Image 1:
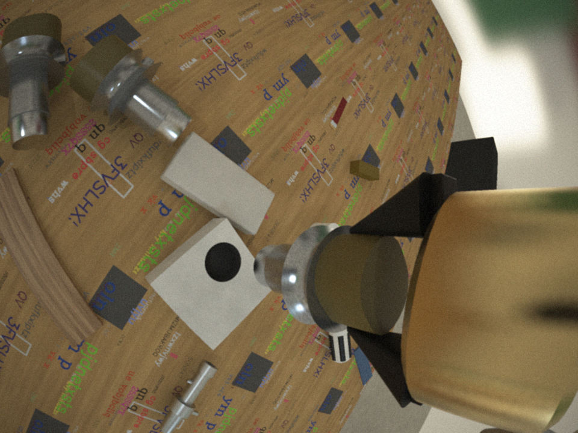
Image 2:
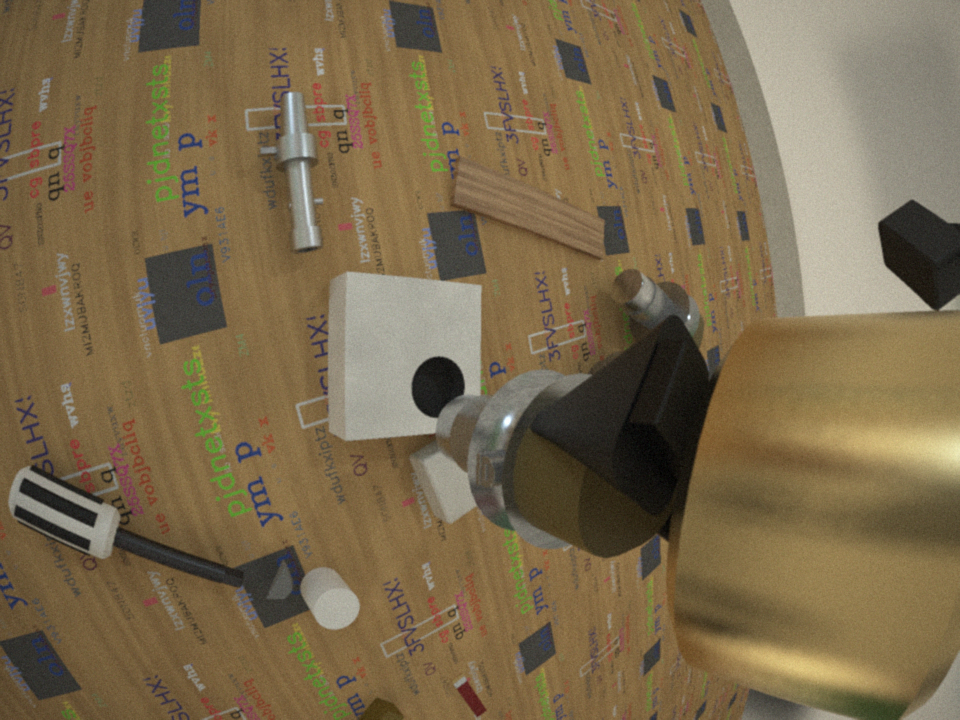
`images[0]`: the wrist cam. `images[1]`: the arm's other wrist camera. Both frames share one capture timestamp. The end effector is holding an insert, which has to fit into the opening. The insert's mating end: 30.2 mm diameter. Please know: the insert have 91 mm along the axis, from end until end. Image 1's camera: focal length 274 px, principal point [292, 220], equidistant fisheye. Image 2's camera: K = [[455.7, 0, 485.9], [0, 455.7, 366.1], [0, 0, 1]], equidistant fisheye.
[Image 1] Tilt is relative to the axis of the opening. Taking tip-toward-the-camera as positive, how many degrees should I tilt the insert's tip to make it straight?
-3 degrees
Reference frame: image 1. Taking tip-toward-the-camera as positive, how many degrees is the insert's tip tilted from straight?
3 degrees
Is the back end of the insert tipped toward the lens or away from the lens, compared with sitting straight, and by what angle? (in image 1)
Away from the lens, 3°
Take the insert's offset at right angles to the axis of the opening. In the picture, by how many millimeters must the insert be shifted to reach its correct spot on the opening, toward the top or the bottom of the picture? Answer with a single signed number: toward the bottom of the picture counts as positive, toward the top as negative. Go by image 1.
+6.5 mm
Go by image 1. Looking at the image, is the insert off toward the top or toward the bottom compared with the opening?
It's off toward the top of the image.
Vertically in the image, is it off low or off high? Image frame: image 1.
High
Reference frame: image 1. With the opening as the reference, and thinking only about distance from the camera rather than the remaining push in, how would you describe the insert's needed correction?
Closer to the camera
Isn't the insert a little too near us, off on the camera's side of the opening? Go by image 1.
No
